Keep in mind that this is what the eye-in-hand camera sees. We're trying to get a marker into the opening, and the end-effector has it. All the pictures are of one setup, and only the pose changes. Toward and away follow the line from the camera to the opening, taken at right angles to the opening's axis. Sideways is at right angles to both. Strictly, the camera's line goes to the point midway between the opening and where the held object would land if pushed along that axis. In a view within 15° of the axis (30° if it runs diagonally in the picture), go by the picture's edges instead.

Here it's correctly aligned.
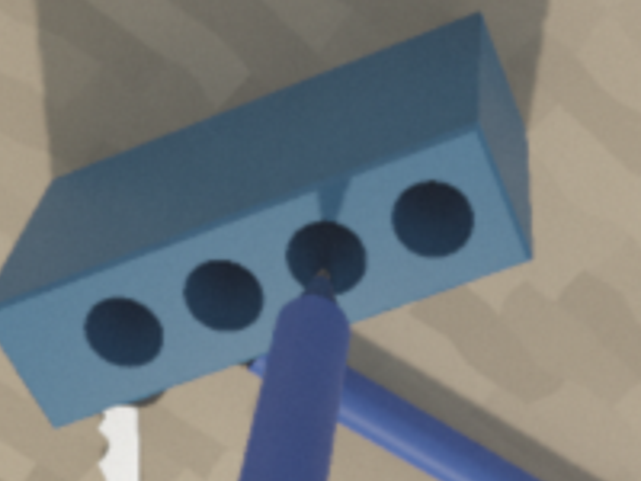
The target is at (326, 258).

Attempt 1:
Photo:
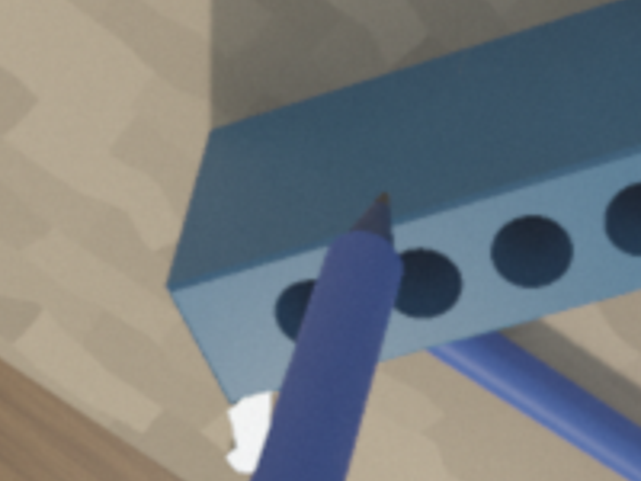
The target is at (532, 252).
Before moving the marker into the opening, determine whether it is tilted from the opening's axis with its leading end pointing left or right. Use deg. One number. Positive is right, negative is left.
6

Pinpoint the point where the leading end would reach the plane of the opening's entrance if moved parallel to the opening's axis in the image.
(385, 190)

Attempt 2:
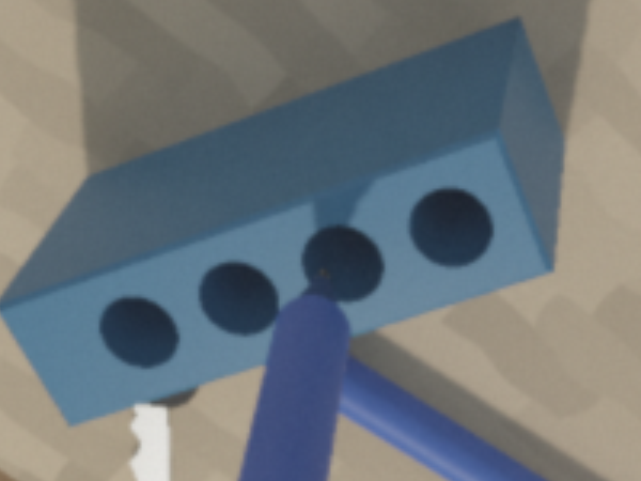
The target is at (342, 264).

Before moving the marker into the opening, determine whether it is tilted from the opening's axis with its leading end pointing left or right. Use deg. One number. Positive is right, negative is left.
-4

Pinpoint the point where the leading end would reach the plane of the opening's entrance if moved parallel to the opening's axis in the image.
(324, 271)

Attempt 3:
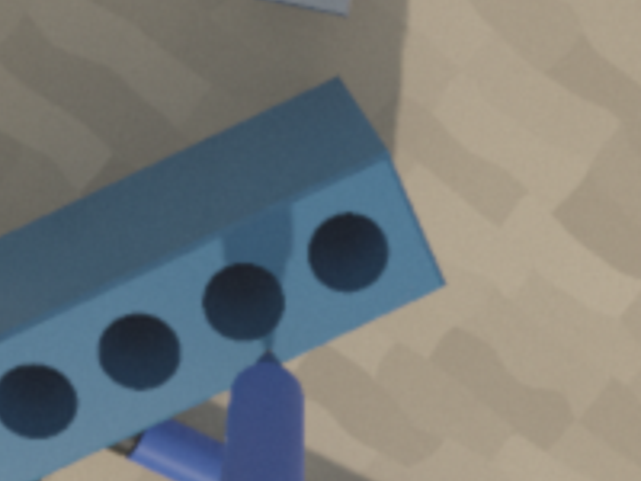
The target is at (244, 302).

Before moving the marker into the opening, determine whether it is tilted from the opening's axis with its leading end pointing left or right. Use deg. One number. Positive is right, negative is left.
7

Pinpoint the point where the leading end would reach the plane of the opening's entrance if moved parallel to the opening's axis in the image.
(268, 351)

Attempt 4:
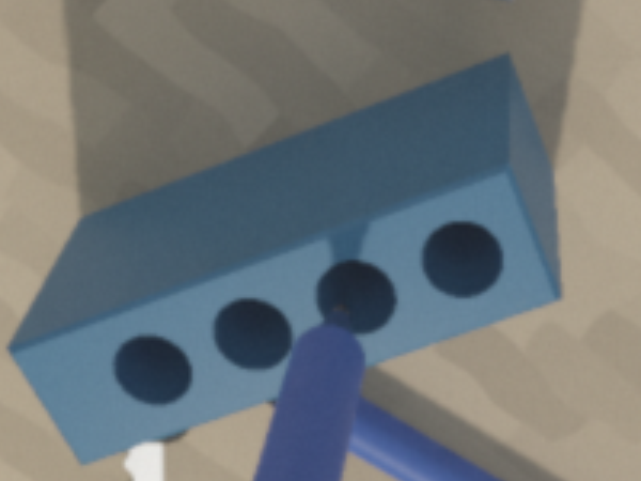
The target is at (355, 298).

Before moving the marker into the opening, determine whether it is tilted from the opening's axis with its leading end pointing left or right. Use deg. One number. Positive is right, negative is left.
1

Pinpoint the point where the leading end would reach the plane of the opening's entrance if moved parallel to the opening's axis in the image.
(342, 302)

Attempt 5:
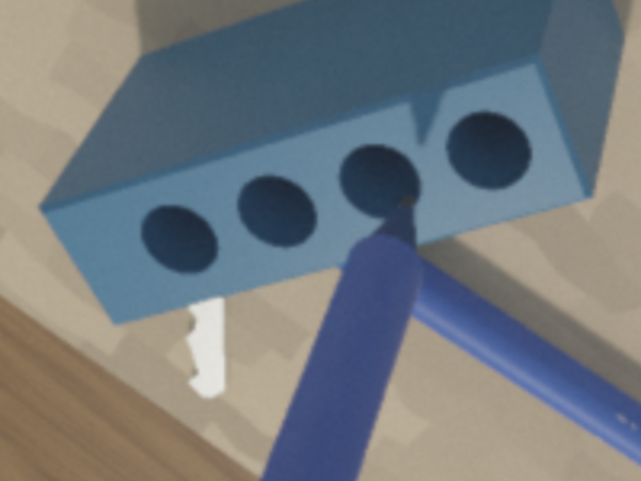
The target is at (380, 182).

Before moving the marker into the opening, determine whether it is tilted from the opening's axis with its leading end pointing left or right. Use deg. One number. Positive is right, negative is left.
0

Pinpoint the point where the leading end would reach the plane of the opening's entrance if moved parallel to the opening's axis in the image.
(418, 177)

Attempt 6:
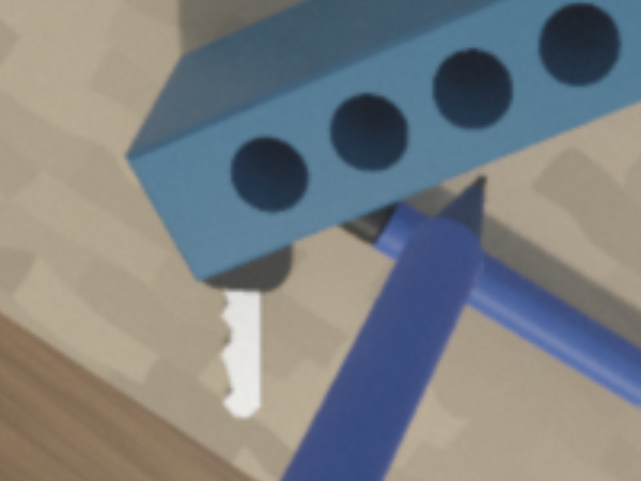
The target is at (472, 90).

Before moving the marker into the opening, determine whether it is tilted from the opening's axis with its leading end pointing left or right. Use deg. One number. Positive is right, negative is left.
14

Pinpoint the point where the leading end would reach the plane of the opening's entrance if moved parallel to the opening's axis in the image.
(485, 114)

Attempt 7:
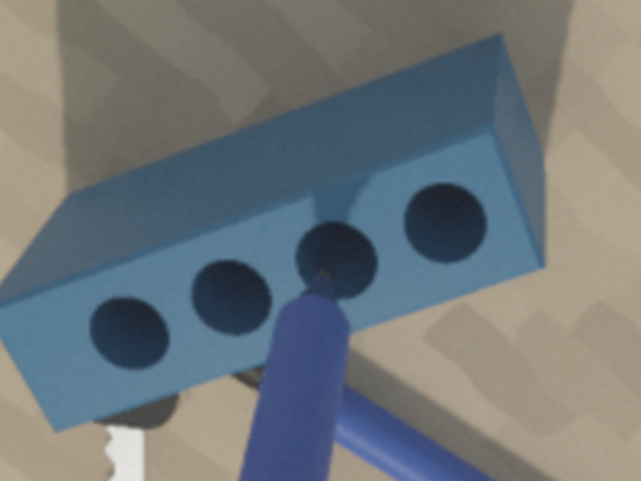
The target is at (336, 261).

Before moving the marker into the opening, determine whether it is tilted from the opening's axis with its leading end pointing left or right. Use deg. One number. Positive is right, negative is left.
-3

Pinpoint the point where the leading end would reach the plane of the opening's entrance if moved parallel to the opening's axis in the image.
(325, 268)
